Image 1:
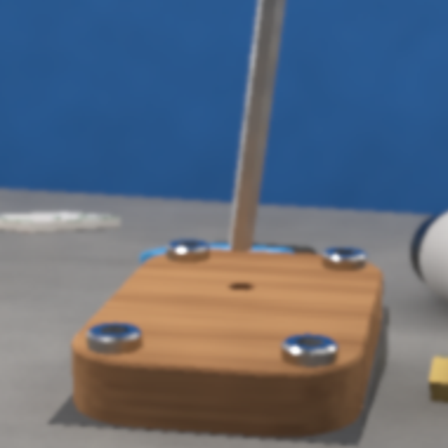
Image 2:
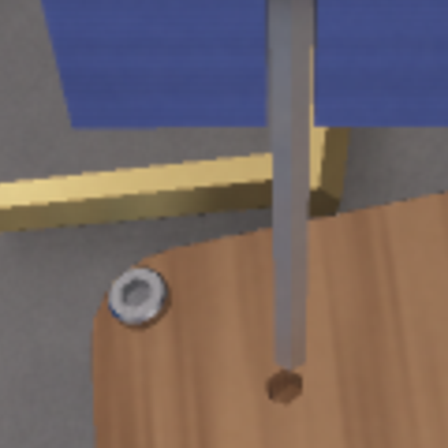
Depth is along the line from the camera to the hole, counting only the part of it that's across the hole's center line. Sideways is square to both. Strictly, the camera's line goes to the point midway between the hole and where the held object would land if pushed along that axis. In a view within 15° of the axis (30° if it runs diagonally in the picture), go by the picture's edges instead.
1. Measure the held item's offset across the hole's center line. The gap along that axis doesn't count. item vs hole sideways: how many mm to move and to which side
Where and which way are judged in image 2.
1.6 mm, left
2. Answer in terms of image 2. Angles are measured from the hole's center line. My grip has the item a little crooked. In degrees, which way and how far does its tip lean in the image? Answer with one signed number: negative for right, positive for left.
15°
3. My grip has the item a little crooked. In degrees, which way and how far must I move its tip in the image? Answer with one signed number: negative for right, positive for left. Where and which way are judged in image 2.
-15°
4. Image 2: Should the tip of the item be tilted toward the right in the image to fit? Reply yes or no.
yes
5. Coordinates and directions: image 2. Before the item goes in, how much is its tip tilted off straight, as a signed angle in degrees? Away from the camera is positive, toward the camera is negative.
-4°
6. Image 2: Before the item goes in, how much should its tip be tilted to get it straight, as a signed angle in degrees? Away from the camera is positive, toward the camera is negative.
+4°
